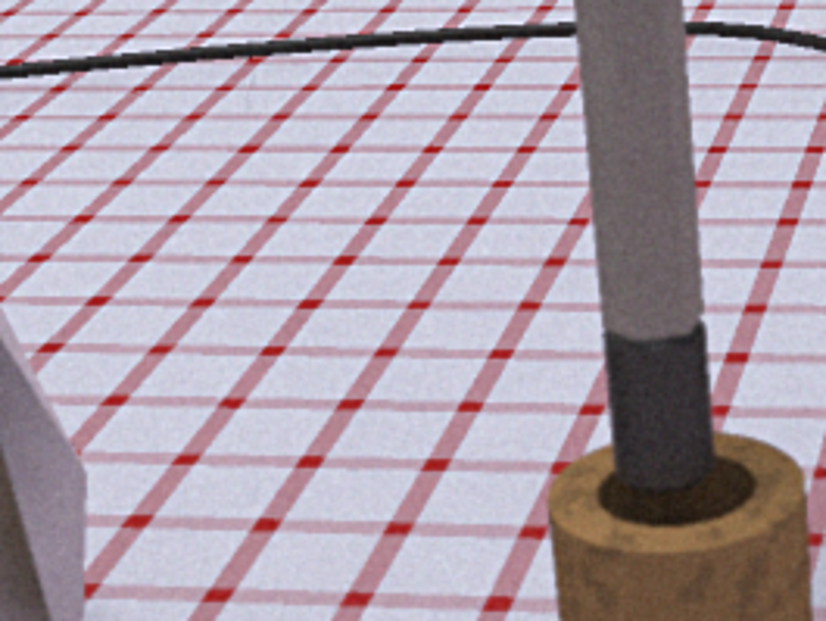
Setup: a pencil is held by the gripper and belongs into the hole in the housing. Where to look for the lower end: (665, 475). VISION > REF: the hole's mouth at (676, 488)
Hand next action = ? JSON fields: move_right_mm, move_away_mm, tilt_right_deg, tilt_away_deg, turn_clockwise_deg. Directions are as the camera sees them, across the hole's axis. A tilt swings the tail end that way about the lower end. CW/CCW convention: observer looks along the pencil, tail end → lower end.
{"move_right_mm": 0.8, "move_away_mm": 0.5, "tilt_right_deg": 0, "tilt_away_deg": 0, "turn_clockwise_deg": 0}
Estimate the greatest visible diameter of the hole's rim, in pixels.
160
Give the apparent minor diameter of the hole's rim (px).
75
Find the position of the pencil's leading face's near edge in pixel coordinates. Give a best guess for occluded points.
(667, 494)
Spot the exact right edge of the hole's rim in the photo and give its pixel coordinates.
(756, 482)
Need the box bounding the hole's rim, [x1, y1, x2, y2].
[596, 451, 756, 527]
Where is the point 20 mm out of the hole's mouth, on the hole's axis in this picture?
(660, 273)
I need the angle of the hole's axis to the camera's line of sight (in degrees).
62
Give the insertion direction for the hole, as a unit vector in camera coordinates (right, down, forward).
[0.05, 0.92, 0.38]
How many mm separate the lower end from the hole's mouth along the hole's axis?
1.6 mm
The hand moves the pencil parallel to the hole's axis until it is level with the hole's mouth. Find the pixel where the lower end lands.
(666, 492)
